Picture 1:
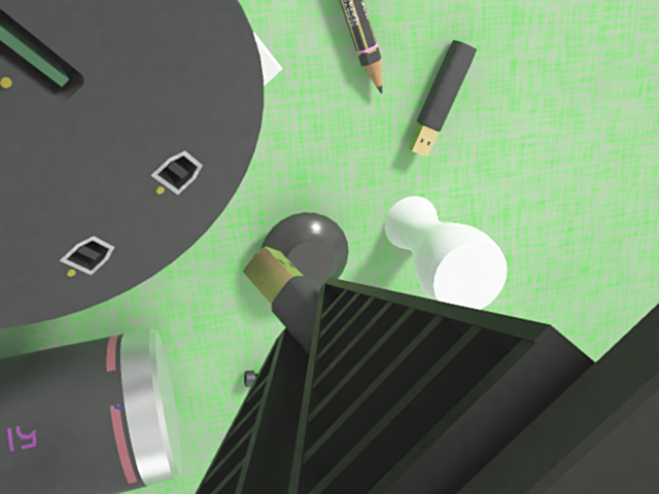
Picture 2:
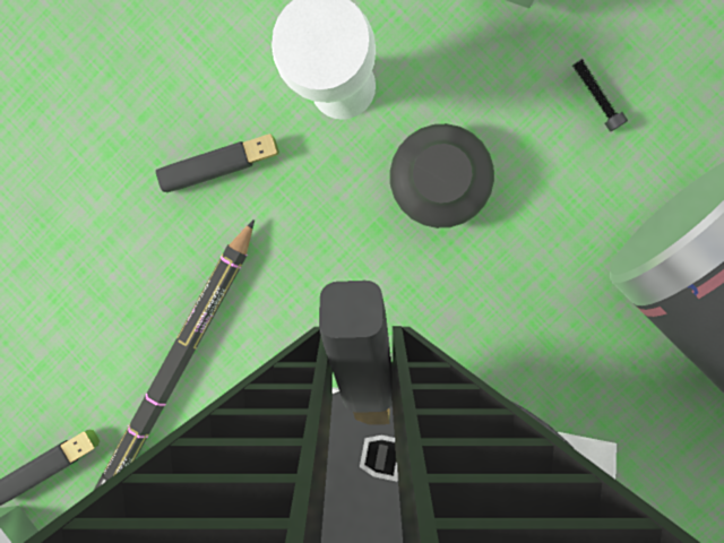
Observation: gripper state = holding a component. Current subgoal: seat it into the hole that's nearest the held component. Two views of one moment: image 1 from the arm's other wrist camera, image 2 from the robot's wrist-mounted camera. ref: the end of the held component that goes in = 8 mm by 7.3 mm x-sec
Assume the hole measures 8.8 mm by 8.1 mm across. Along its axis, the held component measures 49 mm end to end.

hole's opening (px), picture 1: (179, 171)
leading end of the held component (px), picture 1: (262, 261)
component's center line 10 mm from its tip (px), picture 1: (287, 288)
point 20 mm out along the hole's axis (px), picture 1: (213, 221)
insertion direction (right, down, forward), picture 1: [-0.53, -0.65, 0.54]
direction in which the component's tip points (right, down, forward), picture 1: [-0.60, -0.58, 0.55]
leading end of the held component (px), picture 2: (372, 406)
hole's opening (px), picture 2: (381, 456)
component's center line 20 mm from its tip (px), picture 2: (365, 374)
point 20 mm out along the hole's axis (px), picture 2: (384, 437)
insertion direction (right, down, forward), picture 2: [-0.02, 0.47, 0.88]
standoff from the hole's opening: 37.5 mm
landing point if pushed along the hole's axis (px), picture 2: (368, 448)
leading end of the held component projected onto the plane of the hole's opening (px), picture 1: (193, 164)
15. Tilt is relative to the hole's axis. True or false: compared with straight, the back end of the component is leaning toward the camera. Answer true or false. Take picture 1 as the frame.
true
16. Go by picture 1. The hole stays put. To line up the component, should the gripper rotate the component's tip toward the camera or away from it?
Rotate the tip 2° toward the camera.
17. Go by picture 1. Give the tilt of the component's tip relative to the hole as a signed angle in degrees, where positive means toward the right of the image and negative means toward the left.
-5°
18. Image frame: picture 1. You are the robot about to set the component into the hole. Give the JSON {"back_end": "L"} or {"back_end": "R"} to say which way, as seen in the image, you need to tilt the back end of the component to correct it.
{"back_end": "L"}
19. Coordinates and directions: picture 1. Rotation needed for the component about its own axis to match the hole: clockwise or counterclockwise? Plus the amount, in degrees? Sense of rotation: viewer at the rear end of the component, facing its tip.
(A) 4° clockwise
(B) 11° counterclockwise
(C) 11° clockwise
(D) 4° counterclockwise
C
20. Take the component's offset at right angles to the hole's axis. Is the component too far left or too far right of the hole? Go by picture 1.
right
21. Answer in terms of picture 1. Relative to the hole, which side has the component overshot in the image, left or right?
Right
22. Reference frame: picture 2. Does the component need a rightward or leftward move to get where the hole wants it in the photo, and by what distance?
Rightward, 3.5 mm
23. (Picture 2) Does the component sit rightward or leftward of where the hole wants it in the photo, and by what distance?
Leftward, 3.5 mm
